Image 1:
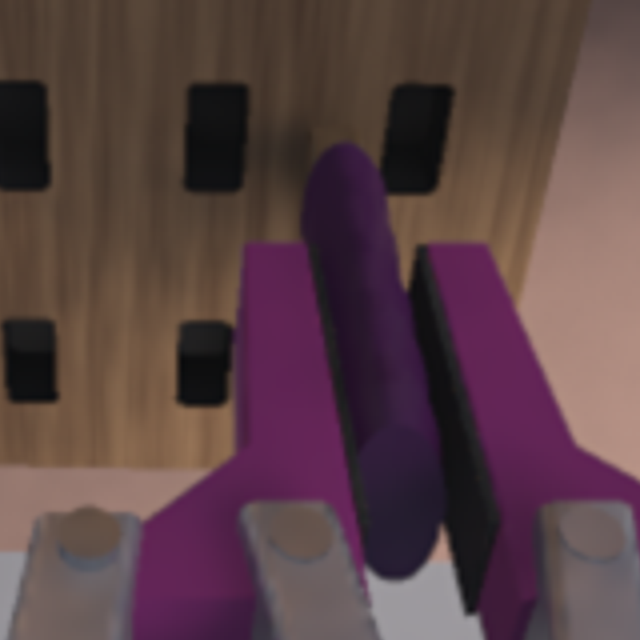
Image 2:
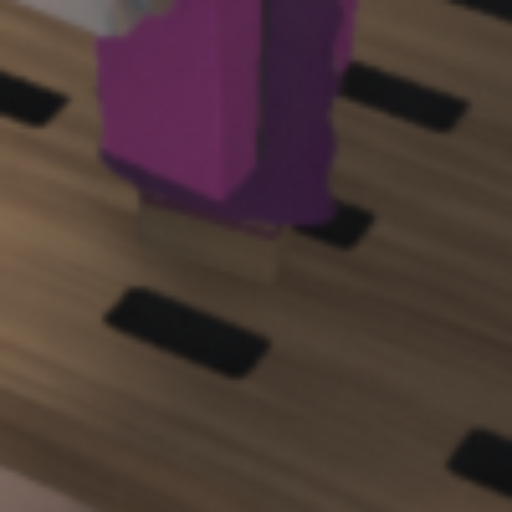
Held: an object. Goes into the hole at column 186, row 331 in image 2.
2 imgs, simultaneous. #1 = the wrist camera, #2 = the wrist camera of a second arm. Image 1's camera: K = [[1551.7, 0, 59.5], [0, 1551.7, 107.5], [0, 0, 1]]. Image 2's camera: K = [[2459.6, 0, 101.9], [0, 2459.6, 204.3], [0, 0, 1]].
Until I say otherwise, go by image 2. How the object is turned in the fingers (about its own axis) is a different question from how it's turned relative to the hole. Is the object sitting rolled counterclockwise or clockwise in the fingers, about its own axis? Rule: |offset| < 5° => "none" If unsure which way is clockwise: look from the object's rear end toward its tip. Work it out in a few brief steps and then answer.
Across its tip, its midline runs from [151, 230] to [279, 268]
Square in the fingers, that would run from [155, 224] to [275, 274]
So it's rolled about 8° counterclockwise
=> Counterclockwise
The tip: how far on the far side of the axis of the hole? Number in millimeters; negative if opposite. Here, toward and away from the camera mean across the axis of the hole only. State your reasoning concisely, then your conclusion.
Image 2: tip at [214, 249], hole at [186, 331]
Image 1: tip at [334, 172], hole at [415, 141]
Let g be the gap along the axis, d the offset away from image 2's camera, and s the offset to the right in image 2
s ≈ 2.5 mm
In image 2 it looks 7.6 mm out along the axis: 0.72 g + 0.69 d - 0.01 s = 7.6
In image 1 it looks -8.4 mm across the axis (right is positive): -0.97 d - 0.25 s = -8.4
Solving: g = 2.9 mm, d = 8.0 mm
=> 8.0
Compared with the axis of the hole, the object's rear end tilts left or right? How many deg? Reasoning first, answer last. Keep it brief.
Tip at [214, 249]
10 mm back along its center line: [214, 166]
If it were straight, that would be at [216, 165]
The difference has a component of 1.9 px left
At about 11.26 px/mm, that's 1.9 / 11.26 = 0.2 mm
Its rear end leans asin(0.2 / 10) = 1° that way, so its tip points right
=> Left, 1°
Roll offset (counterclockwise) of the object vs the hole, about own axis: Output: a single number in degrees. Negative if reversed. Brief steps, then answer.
Across its tip, its midline runs from [151, 230] to [279, 268]
Matched to the hole, that would run from [155, 225] to [276, 273]
So it's rolled about 7° counterclockwise
=> 7
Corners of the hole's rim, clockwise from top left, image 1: [391, 82], [457, 83], [437, 196], [375, 195]
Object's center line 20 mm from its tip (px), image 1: [361, 318]
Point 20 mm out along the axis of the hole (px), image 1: [444, 282]
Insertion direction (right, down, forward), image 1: [0.04, -0.63, 0.77]
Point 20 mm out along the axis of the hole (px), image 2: [188, 160]
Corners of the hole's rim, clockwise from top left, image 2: [134, 281], [276, 341], [241, 384], [96, 322]
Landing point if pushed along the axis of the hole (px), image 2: [214, 272]
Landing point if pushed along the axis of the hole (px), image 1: [331, 154]
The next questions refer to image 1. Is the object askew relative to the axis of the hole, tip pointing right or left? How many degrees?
Left, 1°
